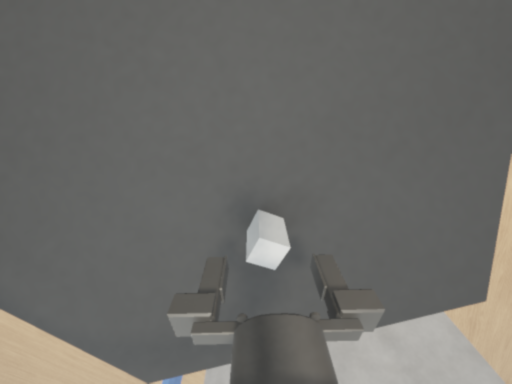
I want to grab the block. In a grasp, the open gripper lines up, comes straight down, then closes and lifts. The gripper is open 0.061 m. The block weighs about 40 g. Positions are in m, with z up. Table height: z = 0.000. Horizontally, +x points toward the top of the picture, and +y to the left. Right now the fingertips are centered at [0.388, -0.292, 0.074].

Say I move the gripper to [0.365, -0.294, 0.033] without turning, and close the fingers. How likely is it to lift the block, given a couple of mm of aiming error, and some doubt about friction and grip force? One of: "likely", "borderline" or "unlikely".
likely
